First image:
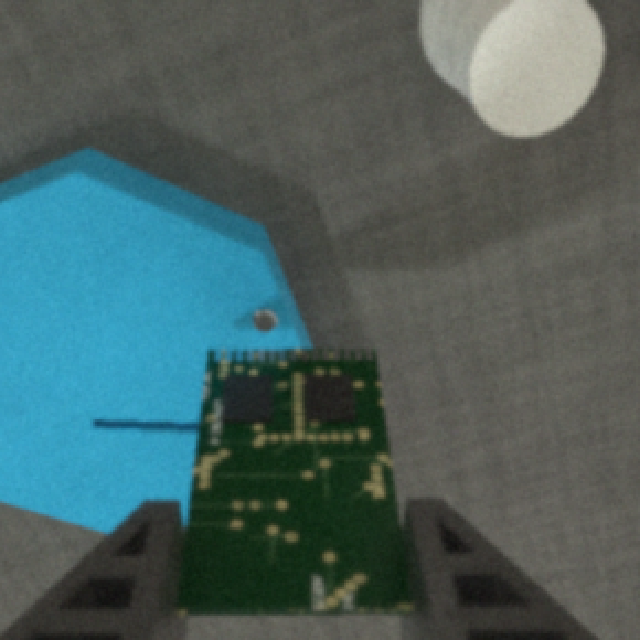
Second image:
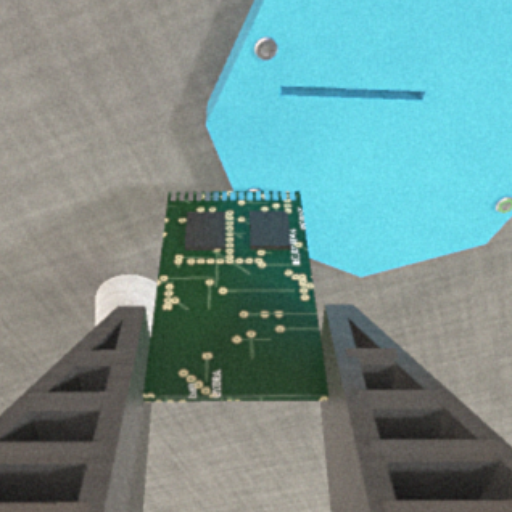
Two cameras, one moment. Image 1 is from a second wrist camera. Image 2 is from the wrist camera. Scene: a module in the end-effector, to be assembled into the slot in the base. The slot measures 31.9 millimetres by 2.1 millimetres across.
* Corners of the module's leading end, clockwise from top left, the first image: x=208, y=349, x=375, y=347, x=375, y=355, x=209, y=356

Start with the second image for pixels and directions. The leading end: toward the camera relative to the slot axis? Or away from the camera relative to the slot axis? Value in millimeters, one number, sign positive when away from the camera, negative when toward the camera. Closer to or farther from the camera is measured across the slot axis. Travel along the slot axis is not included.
16.7
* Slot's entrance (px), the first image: x=168, y=427
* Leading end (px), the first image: x=291, y=352
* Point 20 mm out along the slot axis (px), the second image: x=366, y=139
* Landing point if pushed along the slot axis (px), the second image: x=234, y=181
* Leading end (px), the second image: x=234, y=193
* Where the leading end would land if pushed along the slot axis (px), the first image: x=291, y=336
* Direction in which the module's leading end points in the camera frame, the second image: [0.00, -0.71, 0.70]
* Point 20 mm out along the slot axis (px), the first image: x=158, y=490
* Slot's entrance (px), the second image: x=352, y=94
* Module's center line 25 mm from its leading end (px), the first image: x=292, y=435
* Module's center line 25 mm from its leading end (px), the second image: x=234, y=259

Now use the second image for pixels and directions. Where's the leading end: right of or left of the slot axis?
Left

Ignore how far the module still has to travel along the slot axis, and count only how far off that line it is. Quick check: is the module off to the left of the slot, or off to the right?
It's off to the left.

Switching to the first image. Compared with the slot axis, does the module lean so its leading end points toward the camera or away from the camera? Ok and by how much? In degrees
0°
